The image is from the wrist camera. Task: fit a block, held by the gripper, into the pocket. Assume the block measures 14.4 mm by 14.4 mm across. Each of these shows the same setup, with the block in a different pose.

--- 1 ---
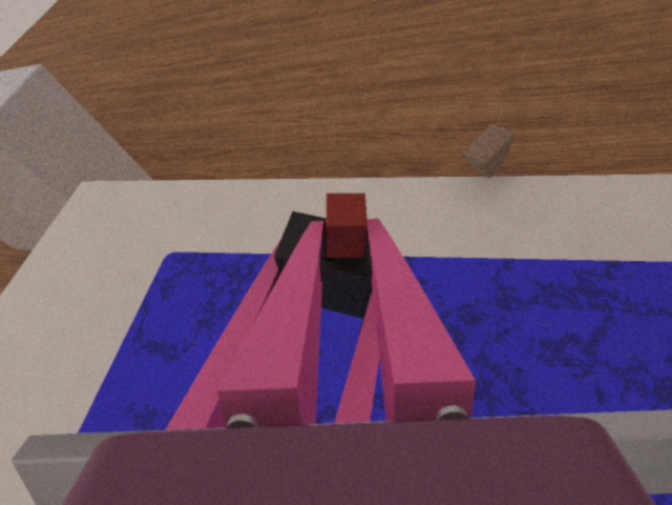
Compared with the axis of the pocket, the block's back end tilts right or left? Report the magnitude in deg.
4 degrees right
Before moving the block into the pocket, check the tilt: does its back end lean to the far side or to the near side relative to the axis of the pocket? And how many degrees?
2 degrees to the near side
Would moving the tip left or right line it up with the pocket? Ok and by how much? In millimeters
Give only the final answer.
0.2 mm left
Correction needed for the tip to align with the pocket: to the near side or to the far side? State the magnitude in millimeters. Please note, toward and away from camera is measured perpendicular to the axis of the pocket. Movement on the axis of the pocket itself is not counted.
0.0 mm
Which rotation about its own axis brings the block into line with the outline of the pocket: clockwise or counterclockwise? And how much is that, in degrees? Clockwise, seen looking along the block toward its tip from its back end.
18 degrees clockwise
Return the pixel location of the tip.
(344, 241)
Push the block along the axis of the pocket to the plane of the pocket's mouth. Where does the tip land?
(344, 247)

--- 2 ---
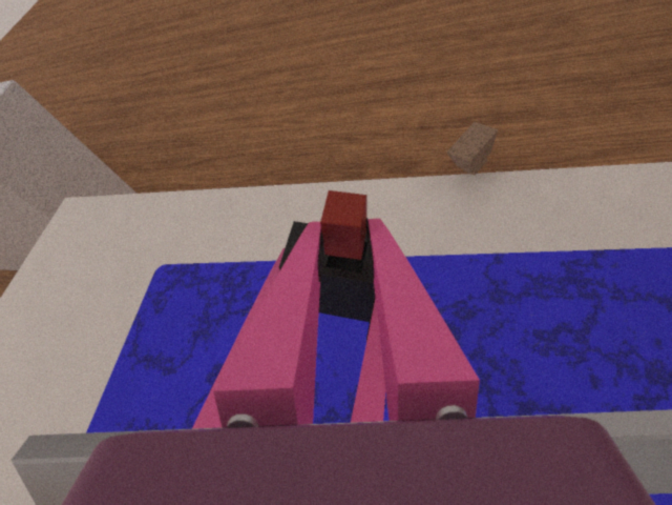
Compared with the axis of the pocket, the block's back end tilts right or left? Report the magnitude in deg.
0 degrees
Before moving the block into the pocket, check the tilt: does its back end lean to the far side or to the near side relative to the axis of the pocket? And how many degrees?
0 degrees
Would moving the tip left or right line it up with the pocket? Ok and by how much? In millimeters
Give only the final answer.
0.1 mm left
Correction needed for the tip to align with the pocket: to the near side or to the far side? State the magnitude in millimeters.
0.0 mm
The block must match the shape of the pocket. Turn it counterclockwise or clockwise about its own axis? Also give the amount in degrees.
2 degrees clockwise
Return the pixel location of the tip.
(346, 242)
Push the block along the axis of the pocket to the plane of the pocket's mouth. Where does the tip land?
(347, 254)

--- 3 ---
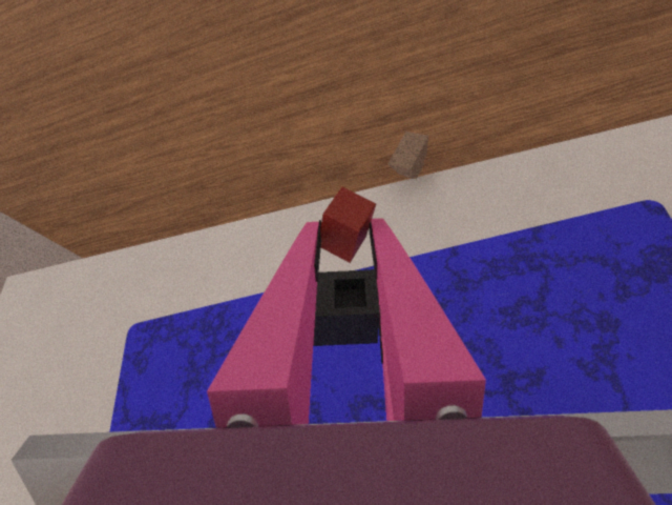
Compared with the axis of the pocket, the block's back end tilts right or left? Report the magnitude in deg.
9 degrees right
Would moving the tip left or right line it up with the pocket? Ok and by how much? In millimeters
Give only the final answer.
1.6 mm right
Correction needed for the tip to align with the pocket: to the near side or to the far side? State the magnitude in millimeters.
2.0 mm to the near side
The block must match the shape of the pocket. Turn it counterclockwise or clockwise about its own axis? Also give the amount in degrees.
30 degrees counterclockwise
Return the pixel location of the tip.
(342, 242)
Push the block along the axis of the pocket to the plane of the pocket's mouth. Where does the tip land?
(346, 289)

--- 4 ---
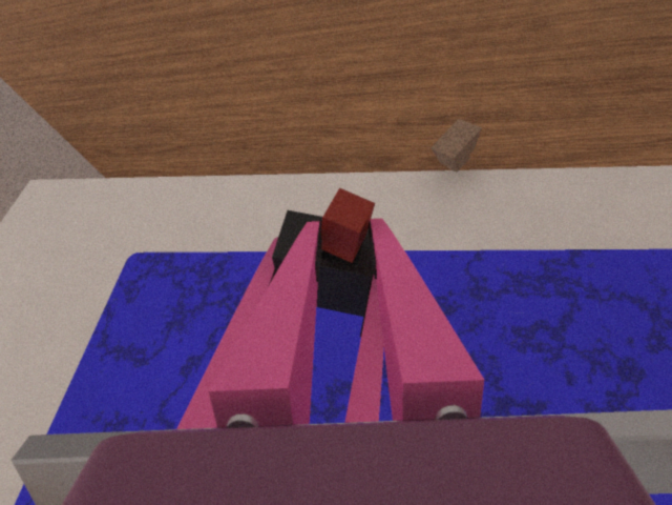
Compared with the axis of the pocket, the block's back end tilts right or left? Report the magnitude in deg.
4 degrees right
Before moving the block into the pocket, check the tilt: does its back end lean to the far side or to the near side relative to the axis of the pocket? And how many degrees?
1 degree to the near side
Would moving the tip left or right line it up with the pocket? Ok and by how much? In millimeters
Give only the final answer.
0.1 mm right
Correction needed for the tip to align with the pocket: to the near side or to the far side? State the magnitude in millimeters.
0.1 mm to the far side
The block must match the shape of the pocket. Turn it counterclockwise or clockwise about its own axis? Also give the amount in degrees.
13 degrees counterclockwise
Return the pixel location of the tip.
(342, 241)
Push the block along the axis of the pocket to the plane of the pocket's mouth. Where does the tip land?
(342, 246)

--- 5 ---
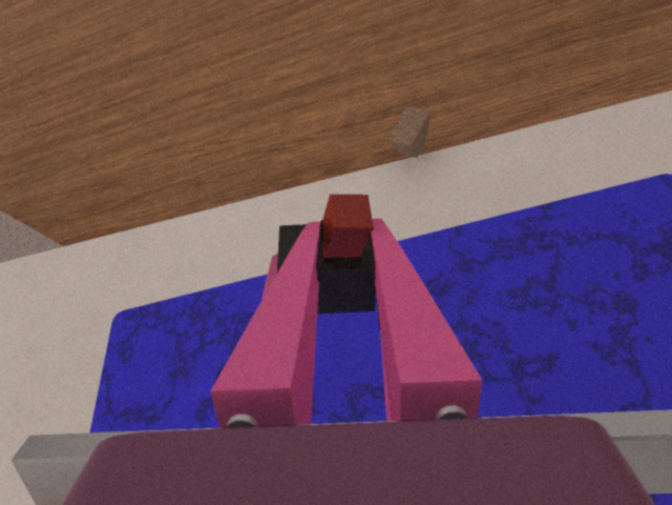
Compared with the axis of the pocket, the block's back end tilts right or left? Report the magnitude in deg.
13 degrees right
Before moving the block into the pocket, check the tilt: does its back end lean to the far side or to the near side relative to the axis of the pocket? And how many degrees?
4 degrees to the near side
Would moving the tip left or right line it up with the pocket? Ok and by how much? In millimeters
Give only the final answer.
0.7 mm right
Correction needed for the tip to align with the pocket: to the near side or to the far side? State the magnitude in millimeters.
1.5 mm to the far side
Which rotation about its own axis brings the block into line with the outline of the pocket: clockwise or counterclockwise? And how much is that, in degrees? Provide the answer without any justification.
5 degrees clockwise
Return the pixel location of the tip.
(339, 241)
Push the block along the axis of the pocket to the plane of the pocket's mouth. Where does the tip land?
(340, 249)

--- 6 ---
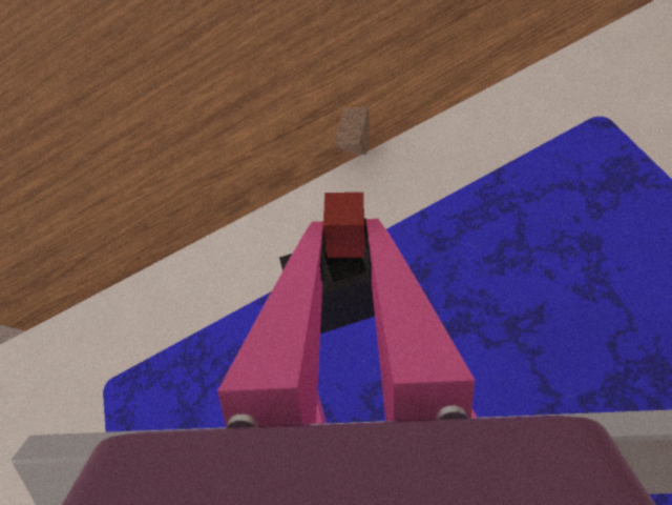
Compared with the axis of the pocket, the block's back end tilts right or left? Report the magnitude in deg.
3 degrees right
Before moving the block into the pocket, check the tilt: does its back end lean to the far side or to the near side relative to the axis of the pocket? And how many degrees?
0 degrees
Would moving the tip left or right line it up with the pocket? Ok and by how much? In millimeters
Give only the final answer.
1.9 mm left
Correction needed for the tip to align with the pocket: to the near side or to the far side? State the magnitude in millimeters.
0.3 mm to the near side
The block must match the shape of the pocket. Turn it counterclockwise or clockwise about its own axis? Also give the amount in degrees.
18 degrees counterclockwise
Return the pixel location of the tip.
(346, 242)
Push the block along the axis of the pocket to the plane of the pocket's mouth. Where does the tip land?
(349, 260)

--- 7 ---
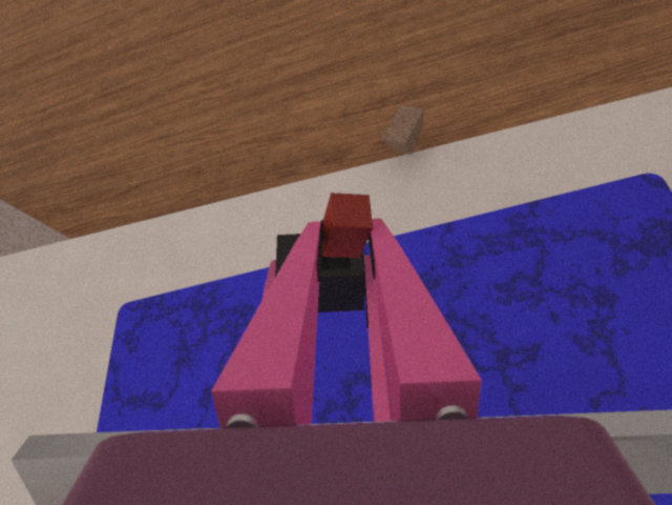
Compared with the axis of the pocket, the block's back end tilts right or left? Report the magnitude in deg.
13 degrees right
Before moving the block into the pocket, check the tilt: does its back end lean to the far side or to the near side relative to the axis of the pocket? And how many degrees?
2 degrees to the near side
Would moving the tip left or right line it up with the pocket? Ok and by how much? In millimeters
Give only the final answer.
3.3 mm left
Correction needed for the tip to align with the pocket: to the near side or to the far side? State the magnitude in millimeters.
8.6 mm to the far side
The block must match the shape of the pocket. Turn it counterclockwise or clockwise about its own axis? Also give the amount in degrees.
2 degrees clockwise
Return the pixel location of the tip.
(339, 241)
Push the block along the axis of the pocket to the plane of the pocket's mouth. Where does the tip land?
(342, 270)

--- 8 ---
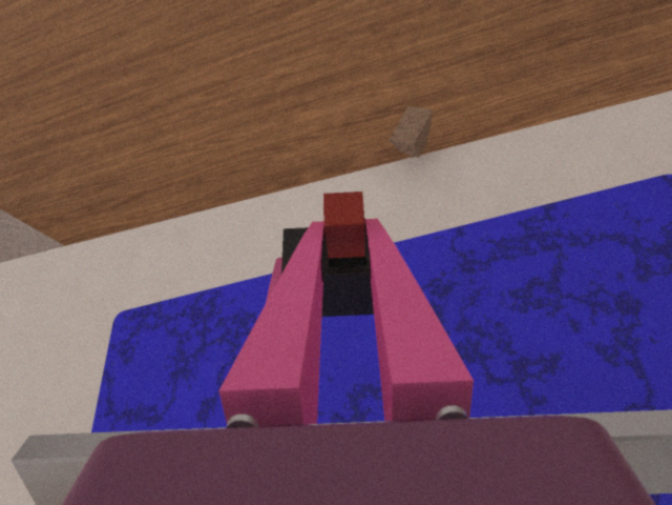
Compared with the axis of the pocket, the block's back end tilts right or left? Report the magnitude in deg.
0 degrees
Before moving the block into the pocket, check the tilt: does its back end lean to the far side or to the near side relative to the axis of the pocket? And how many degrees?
0 degrees
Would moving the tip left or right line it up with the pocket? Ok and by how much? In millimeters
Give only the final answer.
0.0 mm
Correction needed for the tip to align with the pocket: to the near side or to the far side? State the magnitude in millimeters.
0.0 mm
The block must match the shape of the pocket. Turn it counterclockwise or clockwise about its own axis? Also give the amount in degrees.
0 degrees
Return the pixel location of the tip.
(346, 242)
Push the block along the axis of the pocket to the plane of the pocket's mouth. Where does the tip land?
(346, 250)
